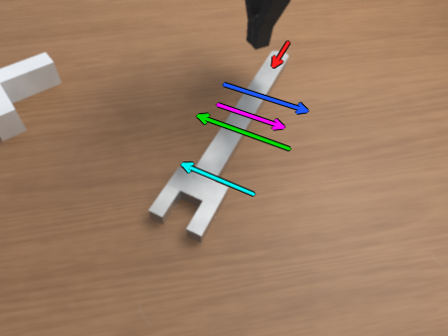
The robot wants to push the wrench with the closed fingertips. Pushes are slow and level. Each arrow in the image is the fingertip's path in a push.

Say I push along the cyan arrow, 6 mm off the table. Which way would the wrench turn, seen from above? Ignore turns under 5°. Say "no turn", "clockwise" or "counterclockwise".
clockwise
